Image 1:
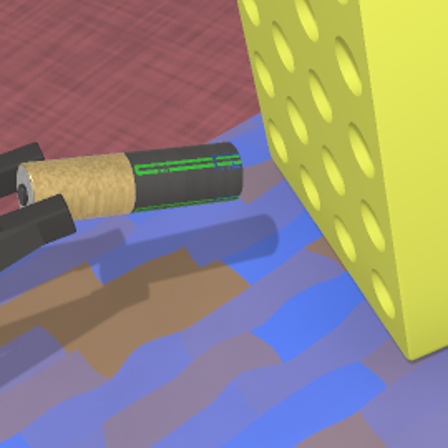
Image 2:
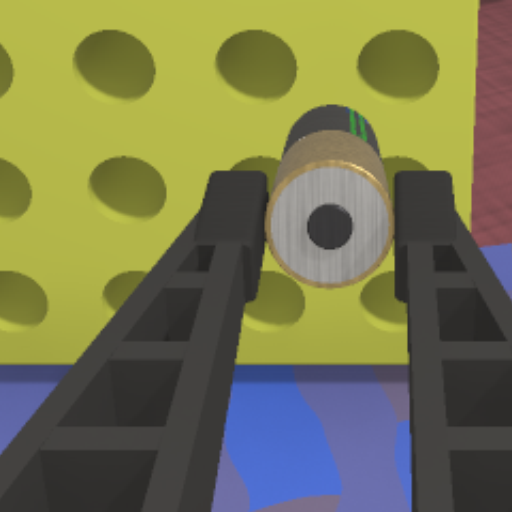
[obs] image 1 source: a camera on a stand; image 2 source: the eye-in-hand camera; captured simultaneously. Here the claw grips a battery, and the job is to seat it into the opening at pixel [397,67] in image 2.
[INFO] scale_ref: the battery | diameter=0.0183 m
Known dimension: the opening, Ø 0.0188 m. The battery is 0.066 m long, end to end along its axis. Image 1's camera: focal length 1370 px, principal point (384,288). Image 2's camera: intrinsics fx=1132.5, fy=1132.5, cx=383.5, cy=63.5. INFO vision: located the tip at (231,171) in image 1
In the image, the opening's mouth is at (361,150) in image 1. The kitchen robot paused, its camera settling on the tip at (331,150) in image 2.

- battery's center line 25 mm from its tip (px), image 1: (156,179)
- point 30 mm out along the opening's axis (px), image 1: (272,184)
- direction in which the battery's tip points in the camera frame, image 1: [0.86, -0.15, 0.48]
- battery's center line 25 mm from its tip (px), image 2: (331,173)
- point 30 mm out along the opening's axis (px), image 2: (399,129)
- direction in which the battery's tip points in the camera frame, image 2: [-0.04, -0.09, 1.00]
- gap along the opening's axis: 38.4 mm
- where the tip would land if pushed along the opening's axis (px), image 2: (338,69)
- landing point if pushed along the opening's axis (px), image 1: (343,128)
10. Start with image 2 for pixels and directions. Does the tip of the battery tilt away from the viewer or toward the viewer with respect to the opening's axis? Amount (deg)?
19.5 deg away
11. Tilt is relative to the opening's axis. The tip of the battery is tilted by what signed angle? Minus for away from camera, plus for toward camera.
-19.5°
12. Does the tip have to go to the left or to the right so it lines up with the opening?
right
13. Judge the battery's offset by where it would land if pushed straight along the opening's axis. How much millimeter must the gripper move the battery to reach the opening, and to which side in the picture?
13.4 mm to the right
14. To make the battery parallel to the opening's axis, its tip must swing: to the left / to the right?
right
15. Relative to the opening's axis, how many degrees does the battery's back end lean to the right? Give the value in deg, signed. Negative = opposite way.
1.8
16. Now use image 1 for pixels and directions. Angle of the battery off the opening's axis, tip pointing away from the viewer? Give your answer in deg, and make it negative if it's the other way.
14.8
